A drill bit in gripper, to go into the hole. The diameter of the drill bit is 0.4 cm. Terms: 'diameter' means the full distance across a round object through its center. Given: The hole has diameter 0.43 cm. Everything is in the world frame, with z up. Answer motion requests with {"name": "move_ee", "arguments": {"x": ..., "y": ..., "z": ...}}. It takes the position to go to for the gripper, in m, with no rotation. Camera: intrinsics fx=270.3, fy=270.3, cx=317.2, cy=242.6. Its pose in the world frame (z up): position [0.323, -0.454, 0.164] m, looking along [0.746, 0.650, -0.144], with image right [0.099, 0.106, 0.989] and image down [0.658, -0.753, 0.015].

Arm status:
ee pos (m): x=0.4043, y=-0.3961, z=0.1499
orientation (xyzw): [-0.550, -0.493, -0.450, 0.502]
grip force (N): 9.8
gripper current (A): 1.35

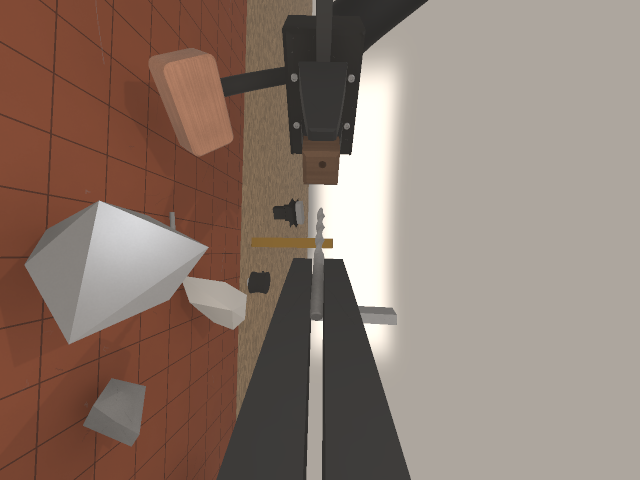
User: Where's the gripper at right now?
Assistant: x=0.4043, y=-0.3961, z=0.1499
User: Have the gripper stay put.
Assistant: {"name": "move_ee", "arguments": {"x": 0.4043, "y": -0.3961, "z": 0.1499}}
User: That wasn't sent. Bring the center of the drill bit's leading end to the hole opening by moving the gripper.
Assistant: {"name": "move_ee", "arguments": {"x": 0.3938, "y": -0.3718, "z": 0.1491}}
